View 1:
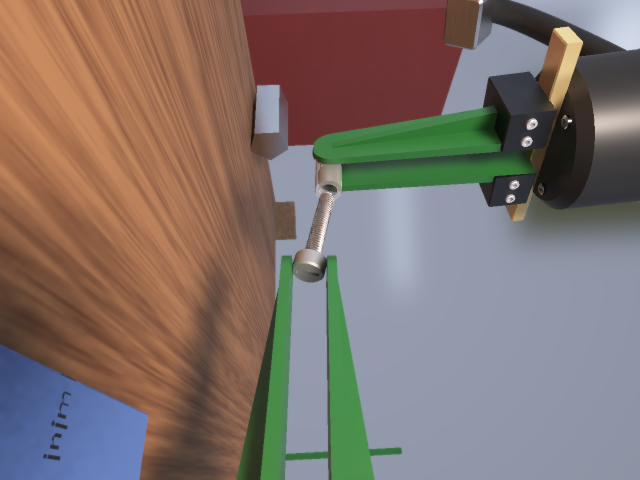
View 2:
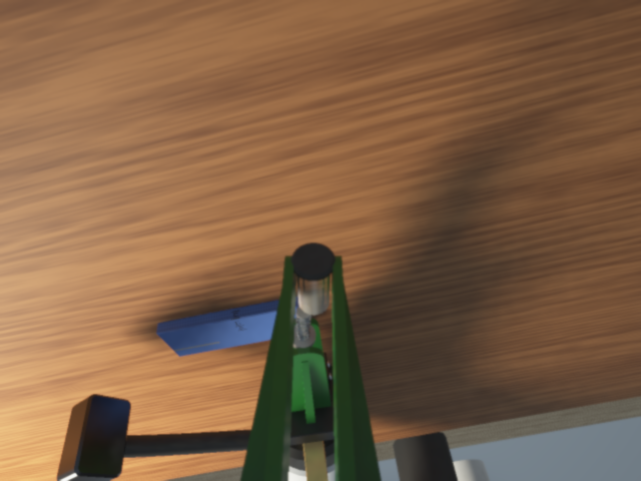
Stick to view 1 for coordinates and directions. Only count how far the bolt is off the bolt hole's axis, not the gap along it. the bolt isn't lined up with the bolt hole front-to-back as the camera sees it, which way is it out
forward, toward the camera
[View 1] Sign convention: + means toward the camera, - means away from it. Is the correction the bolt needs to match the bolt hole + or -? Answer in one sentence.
The correction is -.
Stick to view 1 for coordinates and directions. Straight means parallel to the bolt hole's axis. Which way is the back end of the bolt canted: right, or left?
It's canted left.
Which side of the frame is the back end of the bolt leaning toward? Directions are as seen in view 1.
Left
